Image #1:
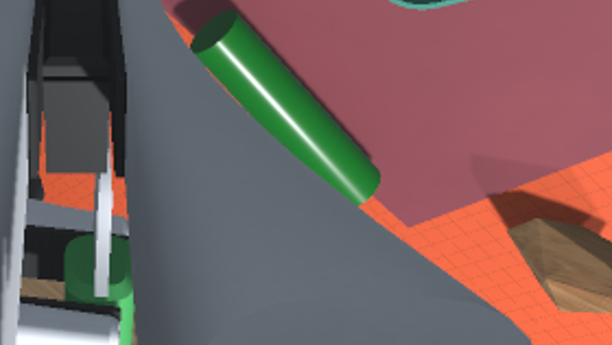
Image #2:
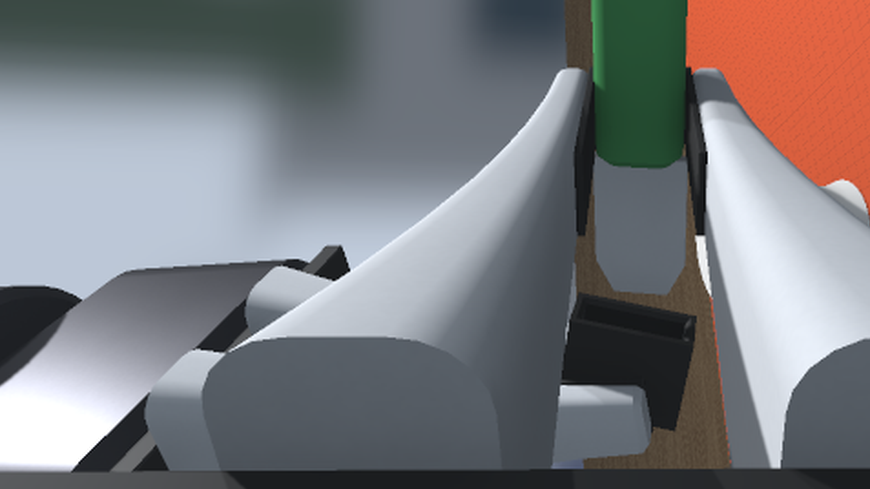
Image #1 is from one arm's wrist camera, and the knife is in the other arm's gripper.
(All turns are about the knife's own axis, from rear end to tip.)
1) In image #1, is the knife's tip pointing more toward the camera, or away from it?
Toward
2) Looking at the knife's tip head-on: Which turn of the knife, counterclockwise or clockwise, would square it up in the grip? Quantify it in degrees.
Clockwise, 7 degrees
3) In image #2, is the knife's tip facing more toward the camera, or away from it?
Away
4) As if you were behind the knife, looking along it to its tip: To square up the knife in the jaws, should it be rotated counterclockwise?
Yes
